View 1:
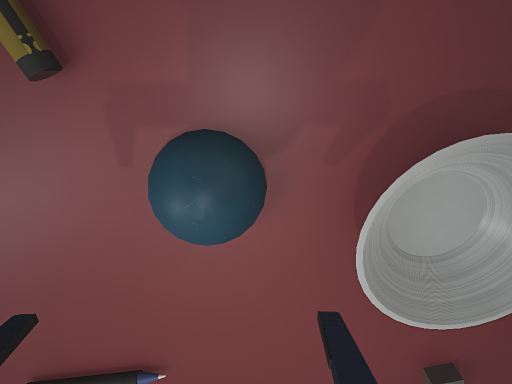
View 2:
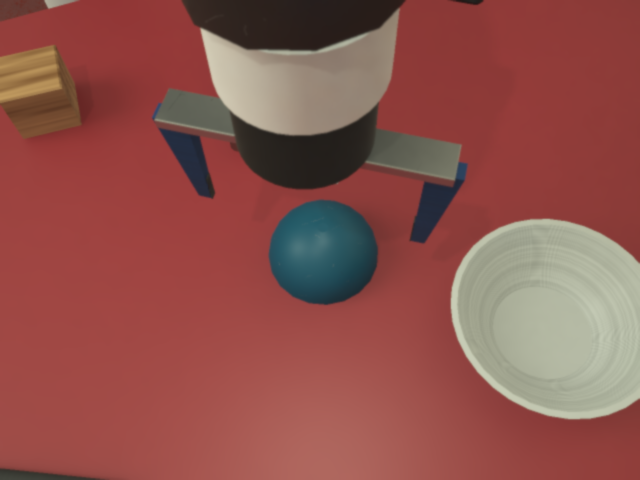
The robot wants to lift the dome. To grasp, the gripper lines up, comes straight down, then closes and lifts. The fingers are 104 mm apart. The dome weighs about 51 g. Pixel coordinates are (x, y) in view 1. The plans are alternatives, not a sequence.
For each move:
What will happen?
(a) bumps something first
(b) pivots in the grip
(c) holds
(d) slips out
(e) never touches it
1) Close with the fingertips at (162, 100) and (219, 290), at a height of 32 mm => d
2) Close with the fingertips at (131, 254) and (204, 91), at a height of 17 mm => d
